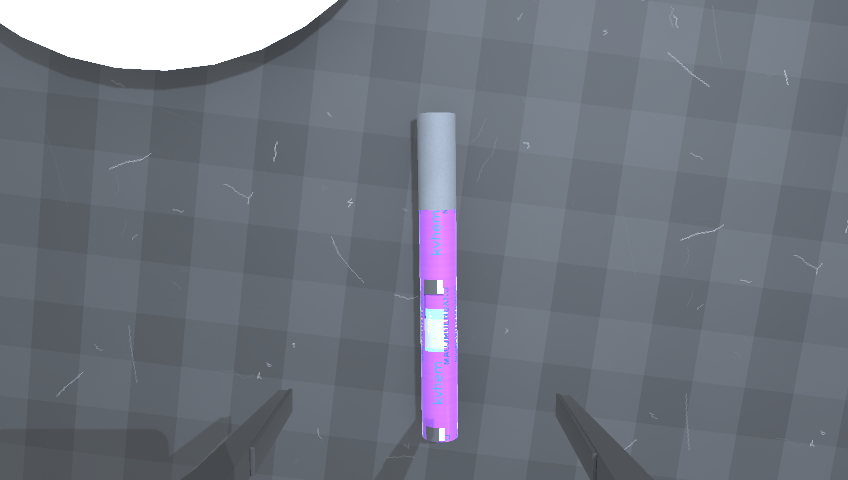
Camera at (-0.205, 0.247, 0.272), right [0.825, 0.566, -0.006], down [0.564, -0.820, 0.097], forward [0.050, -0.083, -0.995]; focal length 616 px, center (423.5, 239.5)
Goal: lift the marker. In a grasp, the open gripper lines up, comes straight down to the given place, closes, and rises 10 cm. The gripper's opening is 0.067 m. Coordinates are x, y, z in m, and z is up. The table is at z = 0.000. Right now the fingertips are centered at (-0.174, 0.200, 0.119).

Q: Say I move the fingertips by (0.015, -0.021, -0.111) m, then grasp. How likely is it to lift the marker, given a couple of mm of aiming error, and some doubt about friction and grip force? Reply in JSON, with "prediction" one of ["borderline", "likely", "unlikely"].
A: {"prediction": "likely"}

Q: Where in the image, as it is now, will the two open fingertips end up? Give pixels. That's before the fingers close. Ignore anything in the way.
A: (349, 366) and (502, 369)

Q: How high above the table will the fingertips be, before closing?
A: 0.008 m

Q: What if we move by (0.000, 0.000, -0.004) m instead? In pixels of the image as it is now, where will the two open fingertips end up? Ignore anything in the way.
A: (296, 394) and (552, 398)
